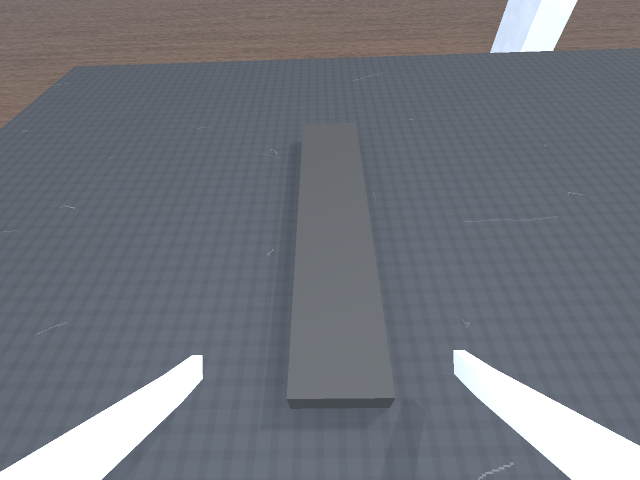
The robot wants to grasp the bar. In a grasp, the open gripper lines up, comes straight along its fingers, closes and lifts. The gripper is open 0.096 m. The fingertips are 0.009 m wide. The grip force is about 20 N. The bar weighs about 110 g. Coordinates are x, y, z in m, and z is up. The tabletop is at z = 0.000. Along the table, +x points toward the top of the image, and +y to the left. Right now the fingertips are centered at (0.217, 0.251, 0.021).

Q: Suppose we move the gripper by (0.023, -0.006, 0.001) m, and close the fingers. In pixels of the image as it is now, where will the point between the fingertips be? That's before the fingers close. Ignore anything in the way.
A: (340, 307)

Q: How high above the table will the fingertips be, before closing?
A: 0.023 m

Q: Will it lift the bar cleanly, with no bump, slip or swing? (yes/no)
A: no

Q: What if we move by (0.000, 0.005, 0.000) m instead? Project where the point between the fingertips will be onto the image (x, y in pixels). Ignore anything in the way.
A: (314, 364)
